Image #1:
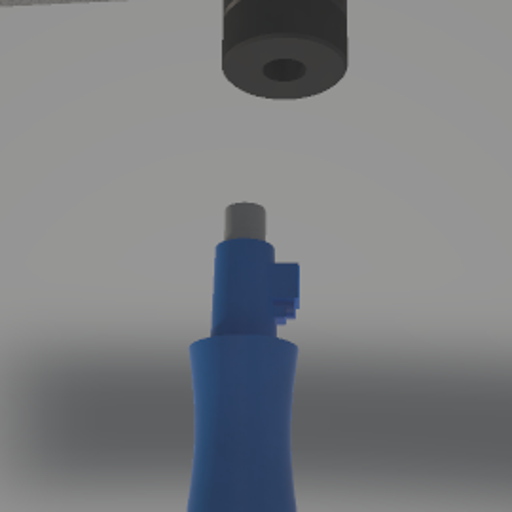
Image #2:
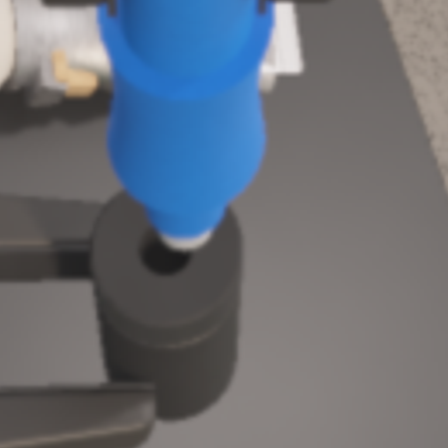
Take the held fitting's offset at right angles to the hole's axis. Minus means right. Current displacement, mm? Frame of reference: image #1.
5 mm
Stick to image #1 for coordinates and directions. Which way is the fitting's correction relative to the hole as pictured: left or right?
Right
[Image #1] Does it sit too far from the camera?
Yes.
